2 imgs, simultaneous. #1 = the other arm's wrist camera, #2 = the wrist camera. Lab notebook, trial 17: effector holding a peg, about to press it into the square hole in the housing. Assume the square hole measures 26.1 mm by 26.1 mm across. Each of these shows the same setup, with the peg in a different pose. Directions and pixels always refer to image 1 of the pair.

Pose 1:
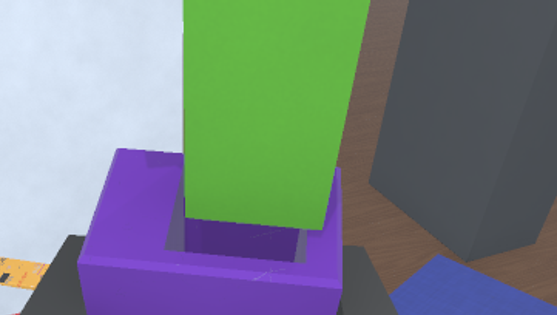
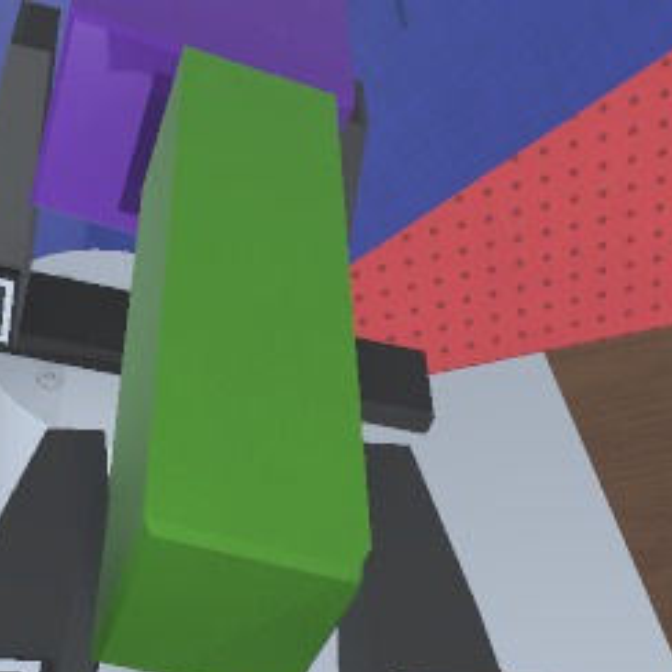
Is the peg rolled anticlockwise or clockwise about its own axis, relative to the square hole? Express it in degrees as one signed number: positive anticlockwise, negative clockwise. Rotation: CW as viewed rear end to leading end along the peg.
-0.1

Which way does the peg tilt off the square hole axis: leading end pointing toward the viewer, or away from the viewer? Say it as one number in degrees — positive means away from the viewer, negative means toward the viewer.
0.0

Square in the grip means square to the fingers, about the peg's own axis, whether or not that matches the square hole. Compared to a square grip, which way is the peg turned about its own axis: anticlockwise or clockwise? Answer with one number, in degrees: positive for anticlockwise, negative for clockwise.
-16.1

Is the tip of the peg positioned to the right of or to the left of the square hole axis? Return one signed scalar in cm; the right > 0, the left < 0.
0.3

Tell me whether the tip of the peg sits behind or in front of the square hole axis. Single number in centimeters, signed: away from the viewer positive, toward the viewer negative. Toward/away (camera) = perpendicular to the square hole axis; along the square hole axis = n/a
0.7
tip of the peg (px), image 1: [257, 185]
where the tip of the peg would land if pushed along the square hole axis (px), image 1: [257, 190]

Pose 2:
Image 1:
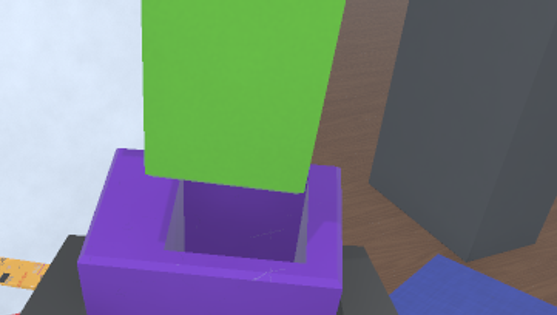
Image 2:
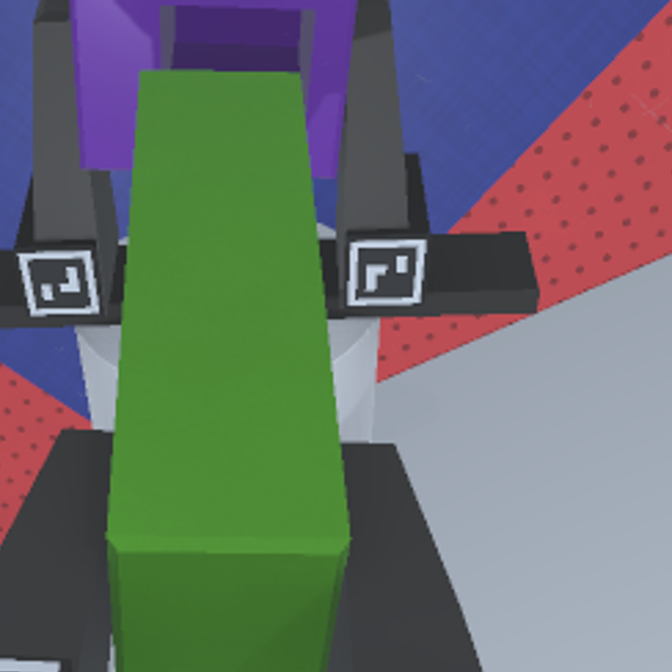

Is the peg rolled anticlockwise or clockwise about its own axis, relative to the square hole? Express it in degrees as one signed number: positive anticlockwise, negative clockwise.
0.0

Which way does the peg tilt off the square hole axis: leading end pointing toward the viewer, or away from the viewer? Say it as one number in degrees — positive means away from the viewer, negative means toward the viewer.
0.0

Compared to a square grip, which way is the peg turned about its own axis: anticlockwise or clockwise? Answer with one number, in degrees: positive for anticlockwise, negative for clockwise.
0.0

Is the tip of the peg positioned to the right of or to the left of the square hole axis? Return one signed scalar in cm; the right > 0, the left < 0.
-0.3

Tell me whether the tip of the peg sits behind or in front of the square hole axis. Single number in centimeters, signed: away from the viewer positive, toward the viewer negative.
-0.2
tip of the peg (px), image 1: [230, 143]
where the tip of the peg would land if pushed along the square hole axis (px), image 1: [226, 216]

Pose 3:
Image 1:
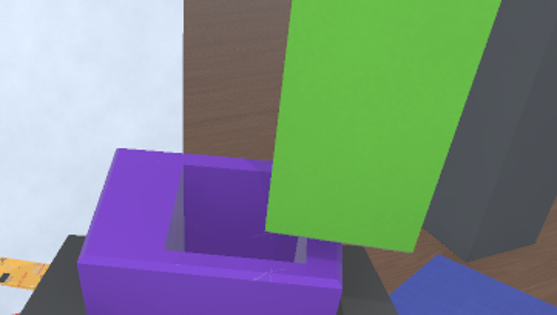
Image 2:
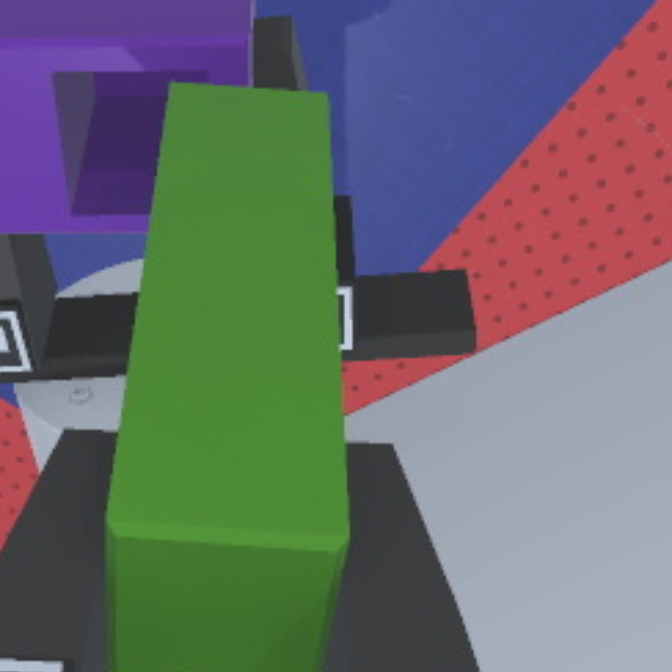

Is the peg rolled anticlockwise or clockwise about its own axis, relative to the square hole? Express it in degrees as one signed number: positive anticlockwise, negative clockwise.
-4.8

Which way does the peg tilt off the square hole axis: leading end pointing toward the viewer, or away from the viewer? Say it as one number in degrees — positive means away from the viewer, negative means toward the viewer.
-2.1

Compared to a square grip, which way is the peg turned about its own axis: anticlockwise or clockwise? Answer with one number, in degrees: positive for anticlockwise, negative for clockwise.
-1.8

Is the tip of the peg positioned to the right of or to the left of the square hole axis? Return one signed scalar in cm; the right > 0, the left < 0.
1.9
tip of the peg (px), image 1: [341, 202]
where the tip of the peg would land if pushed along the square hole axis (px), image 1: [337, 220]

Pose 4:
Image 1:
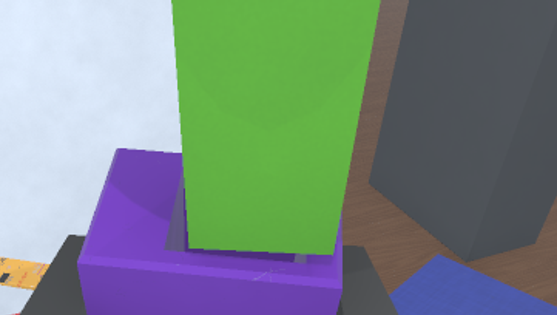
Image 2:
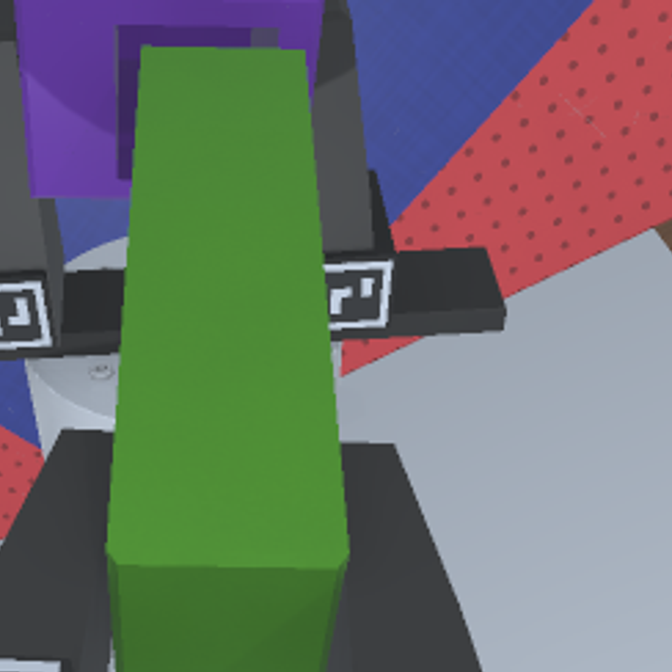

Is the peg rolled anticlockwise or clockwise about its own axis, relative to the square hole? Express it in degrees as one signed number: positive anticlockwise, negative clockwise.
1.2

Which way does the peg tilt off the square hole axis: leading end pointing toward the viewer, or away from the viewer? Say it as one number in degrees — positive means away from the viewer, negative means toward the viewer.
2.8

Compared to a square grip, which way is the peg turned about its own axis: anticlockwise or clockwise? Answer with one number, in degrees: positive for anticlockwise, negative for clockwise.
-0.2

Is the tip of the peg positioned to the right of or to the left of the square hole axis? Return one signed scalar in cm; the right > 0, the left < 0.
0.4

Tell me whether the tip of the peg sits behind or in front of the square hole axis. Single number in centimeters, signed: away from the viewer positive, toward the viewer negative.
-0.1
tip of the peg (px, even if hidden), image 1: [263, 207]
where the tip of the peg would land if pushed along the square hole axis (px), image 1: [262, 216]

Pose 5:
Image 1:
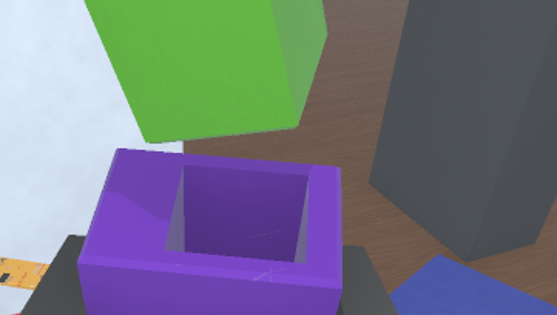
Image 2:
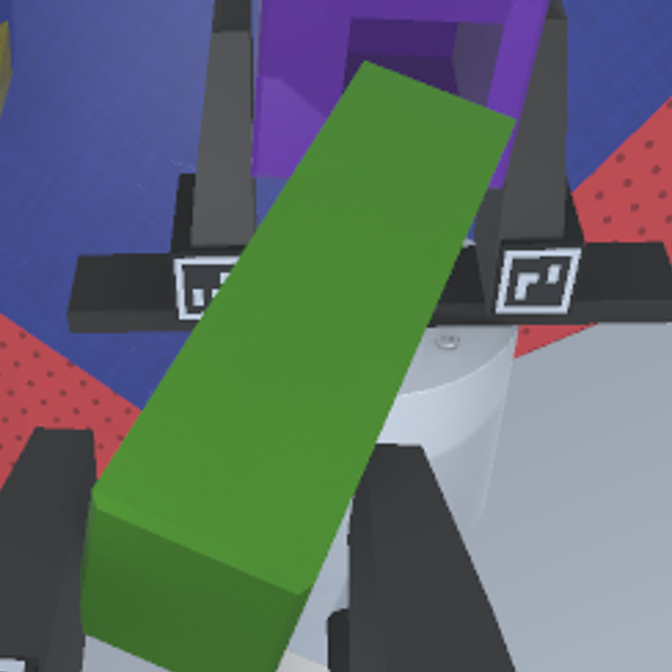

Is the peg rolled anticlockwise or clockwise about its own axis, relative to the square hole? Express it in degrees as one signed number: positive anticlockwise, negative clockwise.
-9.5

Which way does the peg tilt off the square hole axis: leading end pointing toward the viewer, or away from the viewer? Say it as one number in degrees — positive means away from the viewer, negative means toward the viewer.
0.0

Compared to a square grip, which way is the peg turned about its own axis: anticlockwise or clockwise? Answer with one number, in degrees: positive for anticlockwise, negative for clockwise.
-9.8

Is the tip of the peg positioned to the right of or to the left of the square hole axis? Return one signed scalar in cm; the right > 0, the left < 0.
-0.2

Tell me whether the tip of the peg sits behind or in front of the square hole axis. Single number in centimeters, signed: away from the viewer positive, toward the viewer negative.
0.1
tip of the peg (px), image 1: [239, 93]
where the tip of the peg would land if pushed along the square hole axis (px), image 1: [232, 206]
